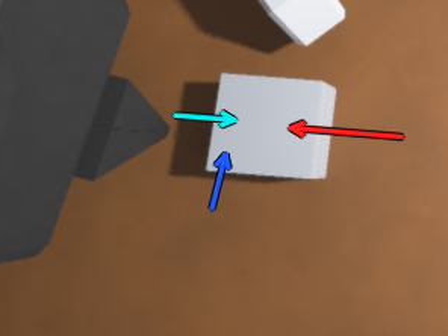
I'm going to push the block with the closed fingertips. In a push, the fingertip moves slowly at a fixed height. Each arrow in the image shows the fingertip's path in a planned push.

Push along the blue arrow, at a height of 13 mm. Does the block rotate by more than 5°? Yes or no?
Yes
